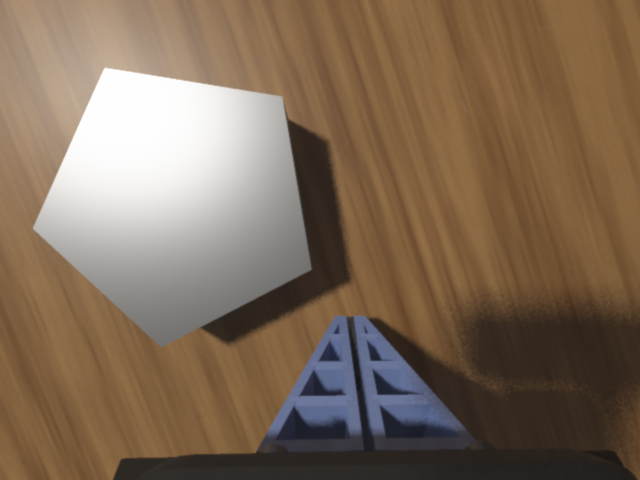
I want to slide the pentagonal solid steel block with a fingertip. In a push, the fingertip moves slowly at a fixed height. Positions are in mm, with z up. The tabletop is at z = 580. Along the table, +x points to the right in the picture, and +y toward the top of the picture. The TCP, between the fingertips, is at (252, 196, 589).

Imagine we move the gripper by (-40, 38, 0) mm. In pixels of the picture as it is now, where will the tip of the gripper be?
(208, 192)

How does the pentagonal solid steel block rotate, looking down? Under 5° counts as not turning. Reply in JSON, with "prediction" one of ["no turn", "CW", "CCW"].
{"prediction": "CCW"}
